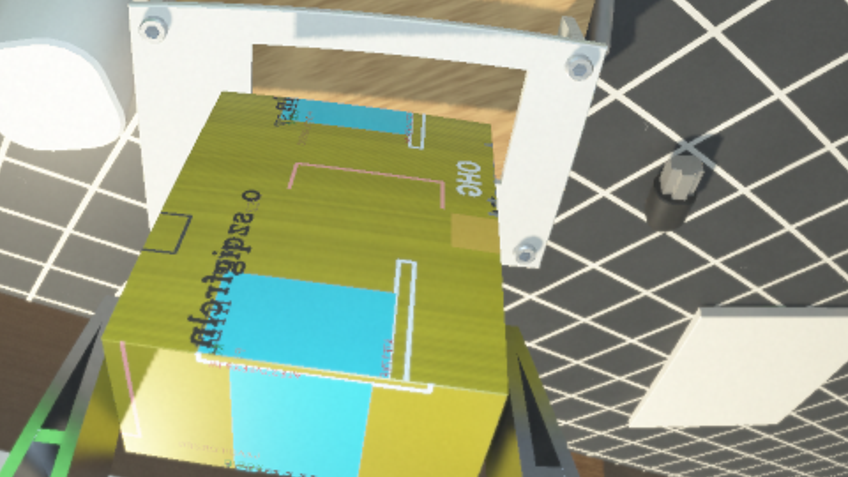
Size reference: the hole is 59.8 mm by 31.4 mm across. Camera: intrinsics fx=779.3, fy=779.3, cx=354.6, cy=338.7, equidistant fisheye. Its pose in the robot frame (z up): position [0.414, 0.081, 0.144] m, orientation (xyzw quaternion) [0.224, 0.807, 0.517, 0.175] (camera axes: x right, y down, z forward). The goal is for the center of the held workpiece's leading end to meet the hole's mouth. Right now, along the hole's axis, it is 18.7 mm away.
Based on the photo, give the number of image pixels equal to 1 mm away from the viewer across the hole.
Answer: 3.8
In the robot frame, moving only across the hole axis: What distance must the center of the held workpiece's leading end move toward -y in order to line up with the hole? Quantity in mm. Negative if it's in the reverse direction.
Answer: -4.8
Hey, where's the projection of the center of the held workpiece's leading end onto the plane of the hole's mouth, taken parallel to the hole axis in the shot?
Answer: [352, 110]
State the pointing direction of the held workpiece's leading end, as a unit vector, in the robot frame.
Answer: [0.15, 0.33, -0.93]
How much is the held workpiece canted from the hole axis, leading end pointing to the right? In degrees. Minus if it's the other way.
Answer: 4
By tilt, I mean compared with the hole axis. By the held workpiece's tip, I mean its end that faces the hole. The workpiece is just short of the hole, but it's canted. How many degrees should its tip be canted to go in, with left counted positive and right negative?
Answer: +4°
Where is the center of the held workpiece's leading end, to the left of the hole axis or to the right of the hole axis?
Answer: left
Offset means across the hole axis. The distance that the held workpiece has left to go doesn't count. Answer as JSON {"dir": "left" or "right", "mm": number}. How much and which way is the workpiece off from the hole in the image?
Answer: {"dir": "left", "mm": 7.0}
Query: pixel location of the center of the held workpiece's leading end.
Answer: [350, 157]
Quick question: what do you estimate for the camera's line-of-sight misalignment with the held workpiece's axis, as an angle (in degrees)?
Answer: 32°
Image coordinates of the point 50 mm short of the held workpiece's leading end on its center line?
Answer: [316, 328]
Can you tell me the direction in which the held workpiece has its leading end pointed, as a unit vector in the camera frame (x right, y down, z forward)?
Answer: [0.10, -0.70, 0.70]
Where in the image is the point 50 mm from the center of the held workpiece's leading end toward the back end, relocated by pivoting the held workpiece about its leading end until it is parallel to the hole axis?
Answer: [341, 340]
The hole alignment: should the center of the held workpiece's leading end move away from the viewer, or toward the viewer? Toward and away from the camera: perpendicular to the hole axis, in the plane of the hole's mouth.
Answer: away
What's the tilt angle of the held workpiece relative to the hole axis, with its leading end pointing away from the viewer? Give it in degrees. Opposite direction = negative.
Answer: 3
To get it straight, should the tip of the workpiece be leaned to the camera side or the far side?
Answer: Lean it 3° to the camera side.
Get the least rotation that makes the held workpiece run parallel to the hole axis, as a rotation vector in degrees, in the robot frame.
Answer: [-4, -2, -1]
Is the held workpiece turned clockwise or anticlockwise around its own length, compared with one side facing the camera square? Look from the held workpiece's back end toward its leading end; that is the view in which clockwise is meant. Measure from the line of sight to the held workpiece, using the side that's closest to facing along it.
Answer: anticlockwise
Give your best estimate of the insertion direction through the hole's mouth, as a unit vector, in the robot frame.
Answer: [0.19, 0.25, -0.95]
